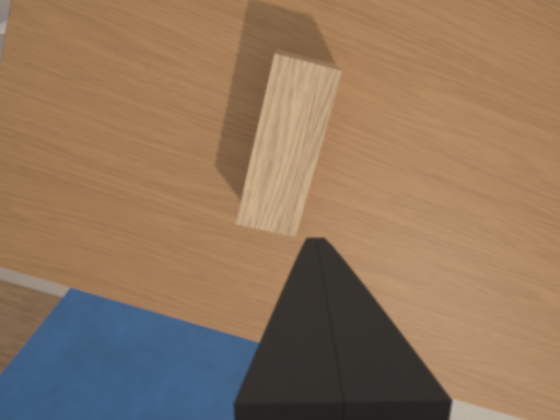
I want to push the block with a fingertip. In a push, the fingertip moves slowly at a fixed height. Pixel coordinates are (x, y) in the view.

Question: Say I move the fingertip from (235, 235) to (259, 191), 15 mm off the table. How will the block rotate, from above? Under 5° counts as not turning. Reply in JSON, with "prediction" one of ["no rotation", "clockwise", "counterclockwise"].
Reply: {"prediction": "no rotation"}
